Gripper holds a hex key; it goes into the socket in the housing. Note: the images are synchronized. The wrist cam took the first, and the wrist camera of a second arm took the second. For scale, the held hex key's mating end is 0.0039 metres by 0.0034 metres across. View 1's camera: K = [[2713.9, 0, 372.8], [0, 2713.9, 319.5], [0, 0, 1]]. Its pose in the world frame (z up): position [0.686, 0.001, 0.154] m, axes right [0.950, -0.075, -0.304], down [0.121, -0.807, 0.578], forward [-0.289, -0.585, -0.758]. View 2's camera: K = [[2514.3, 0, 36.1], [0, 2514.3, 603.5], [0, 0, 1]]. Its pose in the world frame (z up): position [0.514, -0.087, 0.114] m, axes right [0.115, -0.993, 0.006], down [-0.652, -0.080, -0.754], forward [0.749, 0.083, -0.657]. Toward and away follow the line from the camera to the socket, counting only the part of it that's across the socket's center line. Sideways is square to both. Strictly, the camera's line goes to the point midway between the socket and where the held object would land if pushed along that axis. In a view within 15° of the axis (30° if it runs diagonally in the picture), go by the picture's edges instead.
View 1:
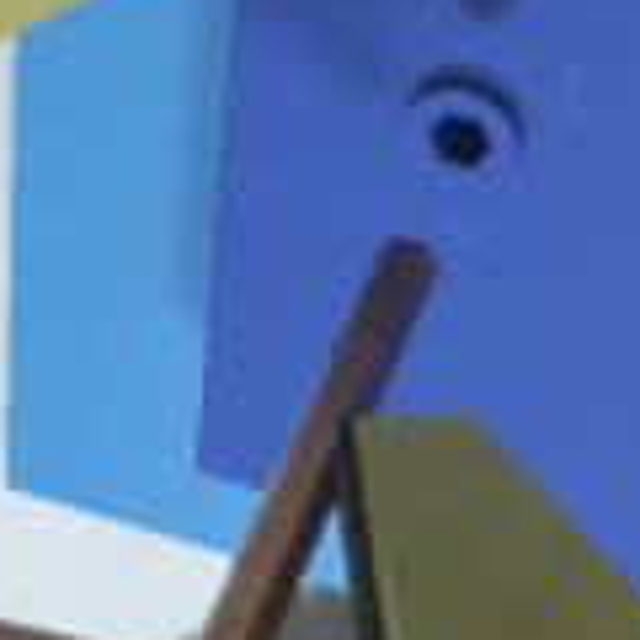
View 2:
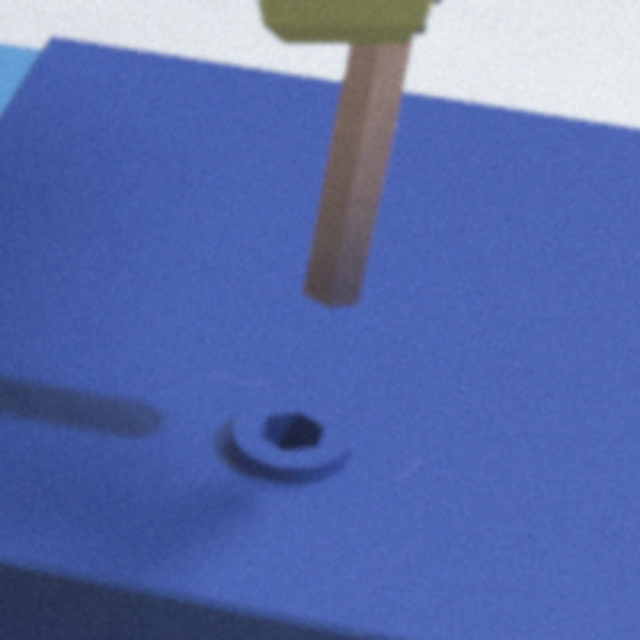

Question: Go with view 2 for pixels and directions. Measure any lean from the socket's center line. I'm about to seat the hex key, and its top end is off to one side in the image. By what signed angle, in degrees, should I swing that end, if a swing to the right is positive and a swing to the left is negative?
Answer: -5°
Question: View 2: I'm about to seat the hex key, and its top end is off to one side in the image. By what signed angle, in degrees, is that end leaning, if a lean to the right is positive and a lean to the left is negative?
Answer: 5°
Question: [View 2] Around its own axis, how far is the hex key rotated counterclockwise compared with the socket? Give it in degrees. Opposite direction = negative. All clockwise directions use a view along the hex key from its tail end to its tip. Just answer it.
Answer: +5
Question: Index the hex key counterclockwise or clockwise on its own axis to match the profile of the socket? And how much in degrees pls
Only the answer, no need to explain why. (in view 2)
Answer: 5° clockwise
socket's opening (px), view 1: [460, 141]
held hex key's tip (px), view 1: [409, 258]
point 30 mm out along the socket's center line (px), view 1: [304, 435]
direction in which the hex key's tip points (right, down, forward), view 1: [0.29, -0.64, 0.71]
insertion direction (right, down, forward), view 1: [0.30, -0.58, 0.76]
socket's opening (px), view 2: [292, 431]
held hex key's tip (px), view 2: [331, 293]
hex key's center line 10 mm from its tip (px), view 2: [360, 148]
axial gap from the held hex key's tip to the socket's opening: 10.6 mm
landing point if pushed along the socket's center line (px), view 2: [317, 434]
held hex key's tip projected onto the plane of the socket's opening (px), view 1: [459, 162]
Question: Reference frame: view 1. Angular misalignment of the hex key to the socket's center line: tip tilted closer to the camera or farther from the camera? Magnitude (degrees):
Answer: 4° closer
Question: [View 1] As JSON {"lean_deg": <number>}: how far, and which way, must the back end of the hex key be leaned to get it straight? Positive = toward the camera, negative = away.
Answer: {"lean_deg": 4}
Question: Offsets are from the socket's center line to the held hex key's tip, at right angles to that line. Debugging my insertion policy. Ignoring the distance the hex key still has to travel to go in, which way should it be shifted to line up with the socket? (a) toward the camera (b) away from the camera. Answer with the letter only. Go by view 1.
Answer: a
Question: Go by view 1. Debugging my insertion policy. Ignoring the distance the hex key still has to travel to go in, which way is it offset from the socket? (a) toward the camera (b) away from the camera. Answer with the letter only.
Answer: b
